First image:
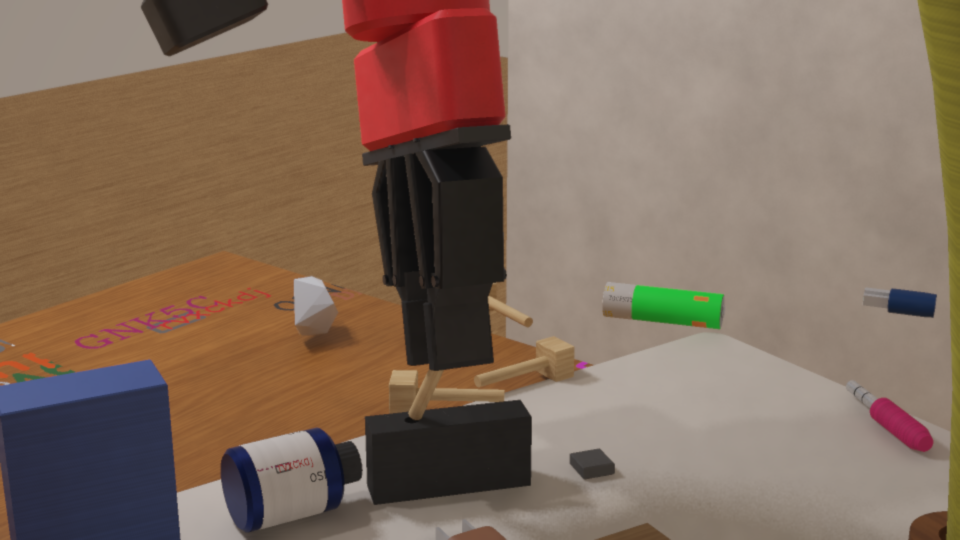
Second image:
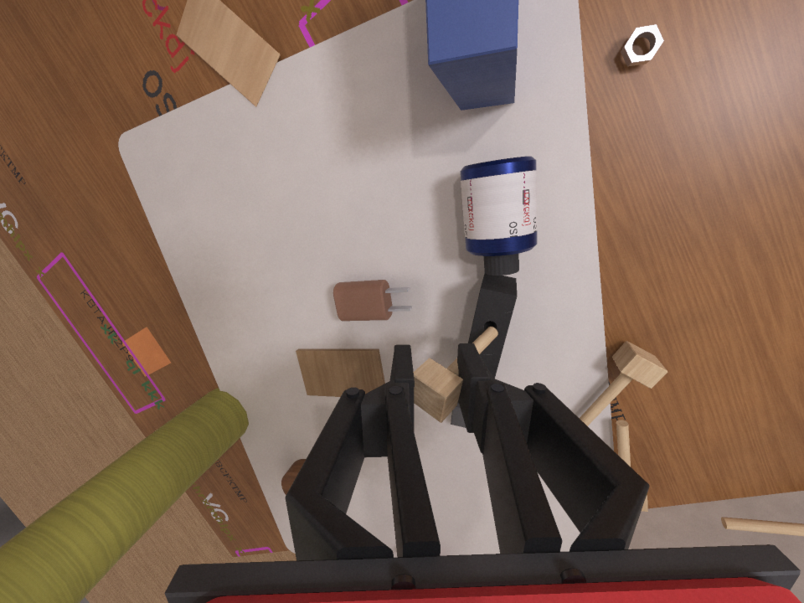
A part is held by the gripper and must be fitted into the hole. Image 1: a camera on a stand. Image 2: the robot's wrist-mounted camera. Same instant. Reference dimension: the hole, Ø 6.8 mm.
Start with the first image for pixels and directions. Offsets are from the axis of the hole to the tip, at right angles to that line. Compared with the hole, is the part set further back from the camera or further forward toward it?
Further back
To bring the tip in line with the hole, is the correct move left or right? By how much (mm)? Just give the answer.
Left, 1.5 mm
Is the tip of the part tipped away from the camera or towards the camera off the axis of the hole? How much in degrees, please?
Away, 20°
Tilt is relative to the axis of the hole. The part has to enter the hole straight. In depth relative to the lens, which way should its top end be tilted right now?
Away from the lens
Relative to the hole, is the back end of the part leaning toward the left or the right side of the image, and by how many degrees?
Toward the right side, 19 degrees
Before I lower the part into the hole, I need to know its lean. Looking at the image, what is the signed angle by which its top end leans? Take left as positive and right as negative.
-19°
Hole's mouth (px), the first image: (411,419)
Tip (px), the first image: (415,414)
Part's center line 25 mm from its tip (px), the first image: (433,376)
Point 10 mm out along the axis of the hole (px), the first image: (411,399)
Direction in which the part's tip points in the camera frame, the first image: [-0.34, 0.73, 0.59]
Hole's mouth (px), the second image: (490,326)
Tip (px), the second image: (492,331)
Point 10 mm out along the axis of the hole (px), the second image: (489,334)
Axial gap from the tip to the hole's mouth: 1.6 mm
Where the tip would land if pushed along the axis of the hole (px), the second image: (492,330)
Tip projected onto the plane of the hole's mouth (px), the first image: (415,417)
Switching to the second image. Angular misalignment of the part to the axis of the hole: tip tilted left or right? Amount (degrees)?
Right, 24°
